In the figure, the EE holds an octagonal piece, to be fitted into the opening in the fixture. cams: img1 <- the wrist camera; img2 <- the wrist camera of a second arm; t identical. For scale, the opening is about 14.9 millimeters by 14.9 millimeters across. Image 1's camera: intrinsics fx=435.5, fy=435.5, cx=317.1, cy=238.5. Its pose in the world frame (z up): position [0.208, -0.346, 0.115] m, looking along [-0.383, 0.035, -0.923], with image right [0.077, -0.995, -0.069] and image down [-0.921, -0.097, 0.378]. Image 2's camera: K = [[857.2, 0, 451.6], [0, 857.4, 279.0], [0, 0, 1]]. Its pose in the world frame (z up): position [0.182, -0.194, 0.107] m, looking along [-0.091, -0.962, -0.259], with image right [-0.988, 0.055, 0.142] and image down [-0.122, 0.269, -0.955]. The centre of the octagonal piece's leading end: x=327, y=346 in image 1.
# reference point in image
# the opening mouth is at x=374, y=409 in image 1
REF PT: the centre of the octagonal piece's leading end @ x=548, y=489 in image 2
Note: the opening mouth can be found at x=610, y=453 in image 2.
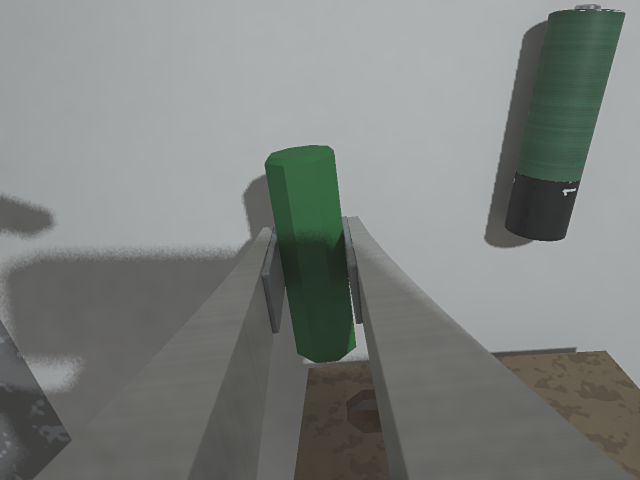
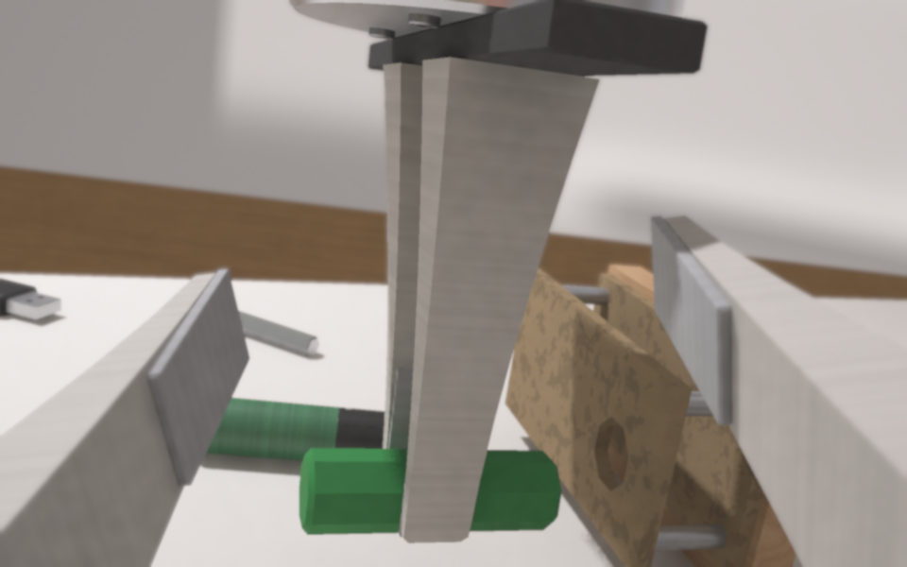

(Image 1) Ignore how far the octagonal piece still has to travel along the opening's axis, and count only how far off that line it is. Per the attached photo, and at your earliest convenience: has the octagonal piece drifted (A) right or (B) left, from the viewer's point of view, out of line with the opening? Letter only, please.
B
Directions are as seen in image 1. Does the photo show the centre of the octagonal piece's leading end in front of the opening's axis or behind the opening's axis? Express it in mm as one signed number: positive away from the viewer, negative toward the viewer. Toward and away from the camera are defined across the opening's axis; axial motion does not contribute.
3.7
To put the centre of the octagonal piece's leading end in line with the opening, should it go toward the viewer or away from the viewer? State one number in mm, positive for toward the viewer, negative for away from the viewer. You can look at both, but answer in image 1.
3.7
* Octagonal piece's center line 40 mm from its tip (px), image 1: x=305, y=192
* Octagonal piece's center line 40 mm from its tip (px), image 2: x=351, y=490
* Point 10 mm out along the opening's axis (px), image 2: x=568, y=453
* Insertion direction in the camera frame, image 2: [0.96, 0.07, 0.28]
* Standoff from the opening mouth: 18.1 mm
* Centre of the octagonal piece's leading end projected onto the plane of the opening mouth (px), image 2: x=629, y=489
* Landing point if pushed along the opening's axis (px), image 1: x=335, y=403
